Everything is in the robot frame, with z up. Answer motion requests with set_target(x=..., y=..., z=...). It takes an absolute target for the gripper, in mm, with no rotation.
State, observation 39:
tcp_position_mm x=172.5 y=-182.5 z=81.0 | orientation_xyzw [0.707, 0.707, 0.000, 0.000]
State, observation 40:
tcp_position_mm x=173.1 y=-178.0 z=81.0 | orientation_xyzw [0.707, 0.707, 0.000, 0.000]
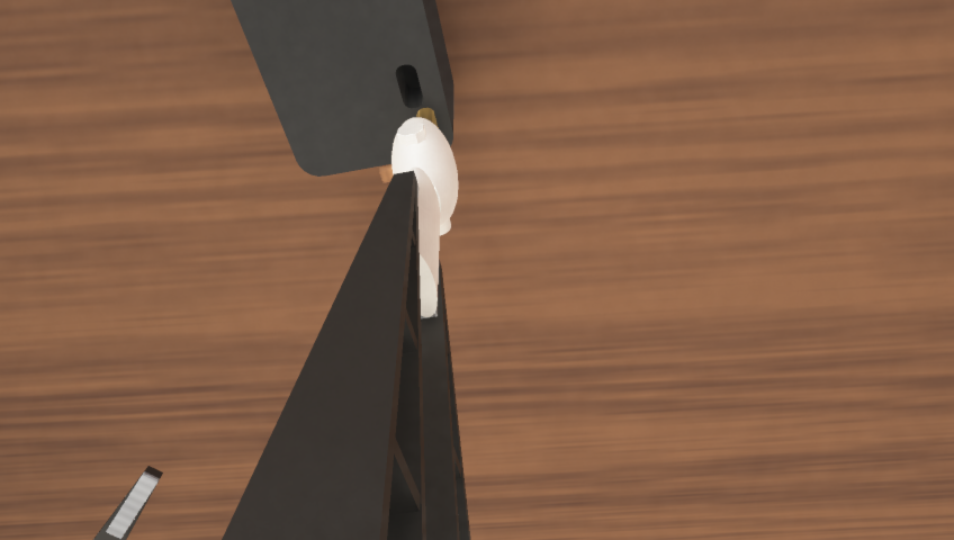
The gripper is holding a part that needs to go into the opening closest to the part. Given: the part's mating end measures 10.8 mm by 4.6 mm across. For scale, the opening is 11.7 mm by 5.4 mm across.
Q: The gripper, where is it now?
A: x=173.1 y=-178.0 z=81.0
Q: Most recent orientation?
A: [0.707, 0.707, 0.000, 0.000]
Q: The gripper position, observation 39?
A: x=172.5 y=-182.5 z=81.0
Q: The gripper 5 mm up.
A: set_target(x=173.1, y=-178.0, z=86.0)
